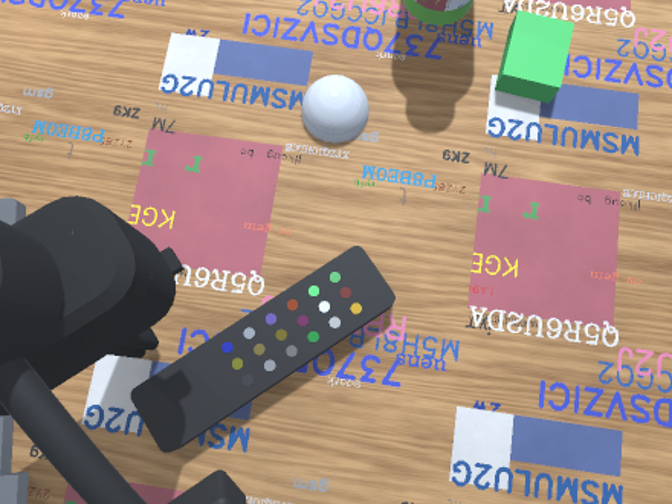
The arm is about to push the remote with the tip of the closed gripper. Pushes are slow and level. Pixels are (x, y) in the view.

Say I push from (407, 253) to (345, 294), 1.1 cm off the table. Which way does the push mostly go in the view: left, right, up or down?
left

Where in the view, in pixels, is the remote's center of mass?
(267, 346)

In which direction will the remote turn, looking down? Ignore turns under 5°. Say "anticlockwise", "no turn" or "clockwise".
no turn
